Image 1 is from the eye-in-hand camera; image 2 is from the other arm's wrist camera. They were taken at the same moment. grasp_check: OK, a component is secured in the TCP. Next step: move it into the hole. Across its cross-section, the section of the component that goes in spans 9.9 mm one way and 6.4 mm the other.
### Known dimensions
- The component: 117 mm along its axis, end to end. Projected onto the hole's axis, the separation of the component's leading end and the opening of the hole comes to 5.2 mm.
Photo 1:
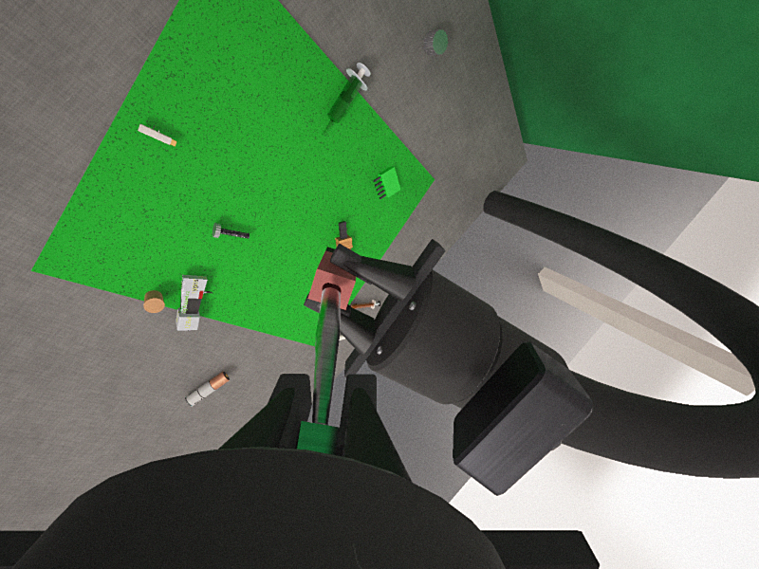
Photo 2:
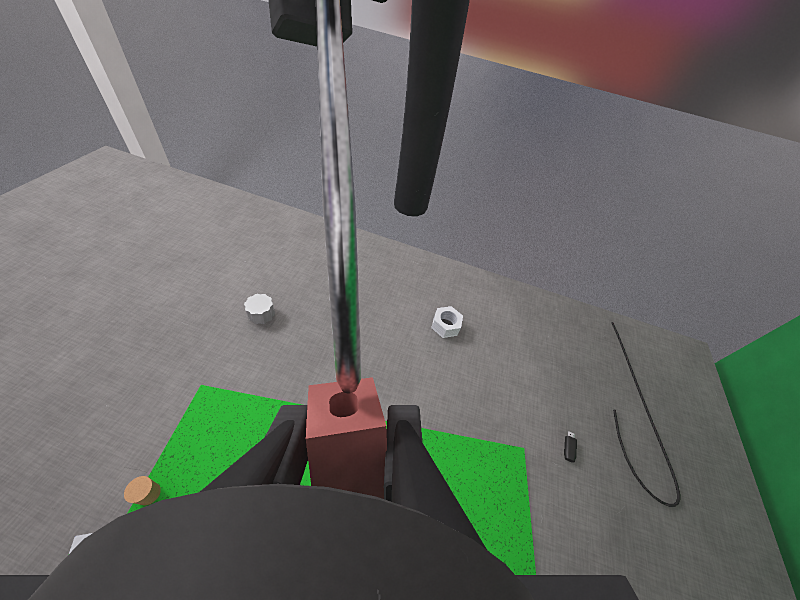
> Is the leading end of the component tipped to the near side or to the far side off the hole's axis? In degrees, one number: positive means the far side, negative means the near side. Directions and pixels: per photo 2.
4
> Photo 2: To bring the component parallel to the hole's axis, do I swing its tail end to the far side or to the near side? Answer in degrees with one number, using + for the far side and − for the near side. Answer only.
4
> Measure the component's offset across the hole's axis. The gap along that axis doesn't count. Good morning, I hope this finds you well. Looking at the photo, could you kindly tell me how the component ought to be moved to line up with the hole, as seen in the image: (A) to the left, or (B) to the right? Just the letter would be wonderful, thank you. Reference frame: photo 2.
A
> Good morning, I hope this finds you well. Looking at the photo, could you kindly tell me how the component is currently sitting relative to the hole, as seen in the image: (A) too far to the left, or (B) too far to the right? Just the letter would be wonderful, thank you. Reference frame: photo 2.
B
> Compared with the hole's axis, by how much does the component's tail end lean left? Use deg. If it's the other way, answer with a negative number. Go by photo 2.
0
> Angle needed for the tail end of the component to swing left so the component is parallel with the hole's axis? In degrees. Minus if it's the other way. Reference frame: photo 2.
0
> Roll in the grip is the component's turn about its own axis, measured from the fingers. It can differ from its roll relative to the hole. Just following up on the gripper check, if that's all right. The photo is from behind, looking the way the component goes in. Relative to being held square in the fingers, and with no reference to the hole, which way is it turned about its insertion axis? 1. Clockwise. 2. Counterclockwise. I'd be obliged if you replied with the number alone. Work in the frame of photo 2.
1
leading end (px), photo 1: (331, 291)
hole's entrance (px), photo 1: (331, 289)
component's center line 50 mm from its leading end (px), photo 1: (327, 343)
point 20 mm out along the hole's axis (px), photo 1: (327, 305)
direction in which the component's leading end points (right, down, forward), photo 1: [-0.10, -0.39, 0.91]
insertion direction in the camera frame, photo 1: [-0.03, -0.37, 0.93]
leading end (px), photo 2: (348, 386)
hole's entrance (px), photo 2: (343, 403)
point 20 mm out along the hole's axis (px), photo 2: (339, 334)
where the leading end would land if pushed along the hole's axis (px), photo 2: (350, 403)
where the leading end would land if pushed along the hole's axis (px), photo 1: (332, 287)
